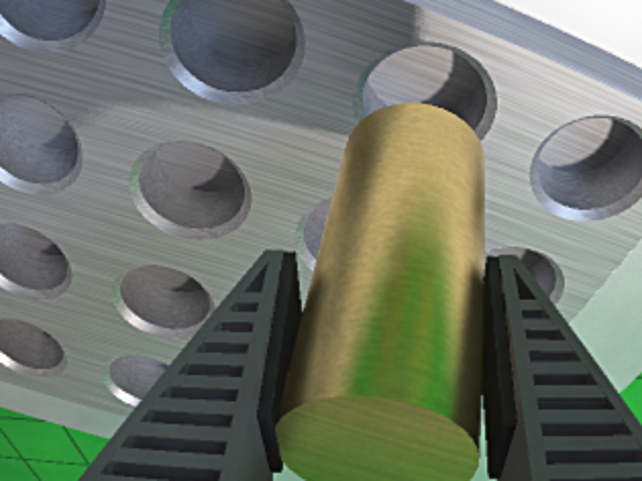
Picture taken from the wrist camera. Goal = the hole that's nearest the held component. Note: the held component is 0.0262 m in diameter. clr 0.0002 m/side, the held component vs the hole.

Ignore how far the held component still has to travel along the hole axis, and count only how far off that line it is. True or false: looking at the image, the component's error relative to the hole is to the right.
False
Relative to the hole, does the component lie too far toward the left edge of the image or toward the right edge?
It lies too far toward the left edge.
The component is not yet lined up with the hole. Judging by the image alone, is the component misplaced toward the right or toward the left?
Toward the left
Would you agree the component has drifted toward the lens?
Yes
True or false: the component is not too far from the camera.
True
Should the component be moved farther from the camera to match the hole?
Yes
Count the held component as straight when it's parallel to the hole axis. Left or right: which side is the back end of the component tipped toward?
Left
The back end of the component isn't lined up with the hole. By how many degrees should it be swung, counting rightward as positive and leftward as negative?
+5°
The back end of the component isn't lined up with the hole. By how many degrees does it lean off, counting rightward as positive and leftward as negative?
-5°
